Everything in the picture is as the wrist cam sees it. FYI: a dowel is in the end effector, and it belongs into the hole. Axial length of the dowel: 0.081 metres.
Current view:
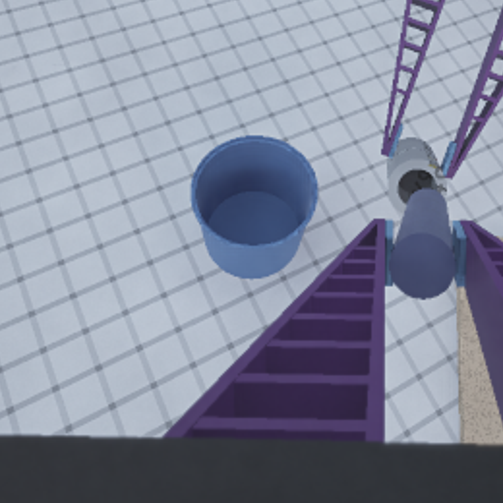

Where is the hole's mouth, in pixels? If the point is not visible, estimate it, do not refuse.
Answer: [417, 188]

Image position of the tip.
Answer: [427, 208]

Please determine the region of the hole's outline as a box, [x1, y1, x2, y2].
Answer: [397, 169, 437, 208]

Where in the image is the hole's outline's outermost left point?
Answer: [397, 188]

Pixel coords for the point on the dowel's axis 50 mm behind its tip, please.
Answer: [424, 237]

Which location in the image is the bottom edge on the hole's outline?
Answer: [417, 208]

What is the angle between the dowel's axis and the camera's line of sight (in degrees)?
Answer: 8°

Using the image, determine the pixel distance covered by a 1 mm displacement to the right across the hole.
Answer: 2.8

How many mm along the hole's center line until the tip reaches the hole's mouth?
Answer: Can't tell exactly when looking along the axis: probably 4 to 28 mm. A side view would settle it.

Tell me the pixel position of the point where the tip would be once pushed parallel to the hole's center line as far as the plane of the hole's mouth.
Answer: [422, 192]

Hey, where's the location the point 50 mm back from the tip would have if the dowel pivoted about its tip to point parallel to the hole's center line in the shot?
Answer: [440, 259]

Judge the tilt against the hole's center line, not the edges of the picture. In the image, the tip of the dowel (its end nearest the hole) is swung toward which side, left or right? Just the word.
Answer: right

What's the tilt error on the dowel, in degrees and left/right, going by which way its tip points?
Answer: 4° right

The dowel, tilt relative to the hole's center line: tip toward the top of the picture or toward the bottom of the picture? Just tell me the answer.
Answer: down

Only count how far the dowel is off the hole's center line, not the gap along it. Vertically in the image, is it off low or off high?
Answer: Low

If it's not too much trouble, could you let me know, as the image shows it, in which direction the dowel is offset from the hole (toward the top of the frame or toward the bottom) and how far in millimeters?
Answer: Toward the bottom of the frame, 1.4 mm
